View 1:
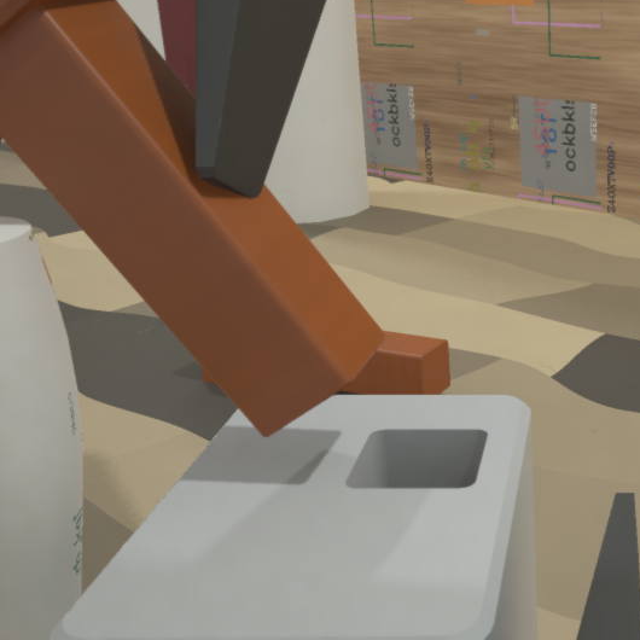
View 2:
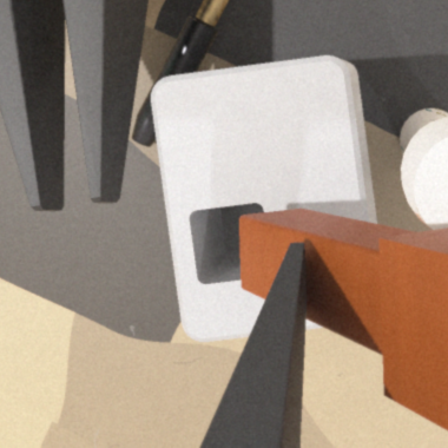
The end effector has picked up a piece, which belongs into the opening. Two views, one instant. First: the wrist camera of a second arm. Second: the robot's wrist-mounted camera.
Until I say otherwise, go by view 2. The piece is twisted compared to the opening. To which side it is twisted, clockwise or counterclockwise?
Clockwise
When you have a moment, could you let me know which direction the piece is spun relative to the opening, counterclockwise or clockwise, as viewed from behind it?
Clockwise
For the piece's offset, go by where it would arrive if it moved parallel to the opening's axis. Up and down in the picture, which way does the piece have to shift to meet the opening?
Down
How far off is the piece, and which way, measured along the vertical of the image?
1.7 mm toward the top
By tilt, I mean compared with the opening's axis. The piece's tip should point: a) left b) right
b
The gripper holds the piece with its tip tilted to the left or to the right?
The tip is tilted to the left.
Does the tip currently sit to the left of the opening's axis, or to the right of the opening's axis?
right
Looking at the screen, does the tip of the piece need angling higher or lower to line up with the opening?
Higher
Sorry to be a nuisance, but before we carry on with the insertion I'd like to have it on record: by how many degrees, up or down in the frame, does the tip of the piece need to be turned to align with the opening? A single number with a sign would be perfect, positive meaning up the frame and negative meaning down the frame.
+3°
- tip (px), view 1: (328, 386)
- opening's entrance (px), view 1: (420, 457)
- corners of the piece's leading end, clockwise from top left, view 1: (308, 387), (389, 334), (351, 384), (262, 441)
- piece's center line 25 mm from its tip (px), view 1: (200, 233)
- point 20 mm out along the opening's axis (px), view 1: (410, 317)
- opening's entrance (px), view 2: (230, 243)
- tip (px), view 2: (273, 247)
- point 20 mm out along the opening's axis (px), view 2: (209, 267)
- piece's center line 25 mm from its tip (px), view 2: (335, 268)
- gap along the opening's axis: 10.6 mm
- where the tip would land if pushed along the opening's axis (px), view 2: (280, 236)
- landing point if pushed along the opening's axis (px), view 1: (335, 458)
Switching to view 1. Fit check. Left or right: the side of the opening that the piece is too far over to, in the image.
Left
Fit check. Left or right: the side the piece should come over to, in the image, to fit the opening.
Right
